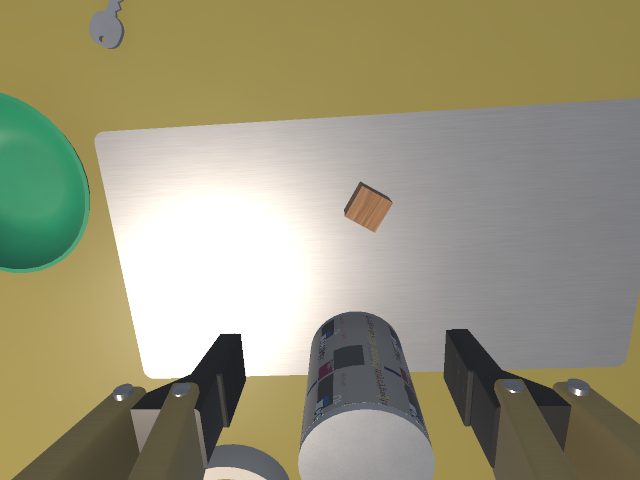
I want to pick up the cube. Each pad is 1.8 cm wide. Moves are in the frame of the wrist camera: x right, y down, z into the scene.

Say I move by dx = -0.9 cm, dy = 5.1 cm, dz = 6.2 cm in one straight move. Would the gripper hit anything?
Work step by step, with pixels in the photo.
Path of the gripper's tip: [342, 355] to [317, 419]
Height above the table: 16.3 cm to 11.7 cm
Nothing is in the way.
Answer: No

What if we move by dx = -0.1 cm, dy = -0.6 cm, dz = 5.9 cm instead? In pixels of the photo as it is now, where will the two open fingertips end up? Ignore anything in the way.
[265, 308] and [402, 305]

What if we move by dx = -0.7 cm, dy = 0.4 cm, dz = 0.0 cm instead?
[222, 367] and [422, 364]

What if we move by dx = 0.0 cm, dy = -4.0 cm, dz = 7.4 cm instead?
[271, 239] and [398, 235]

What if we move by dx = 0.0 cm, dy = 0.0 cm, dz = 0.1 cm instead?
[244, 355] and [442, 352]
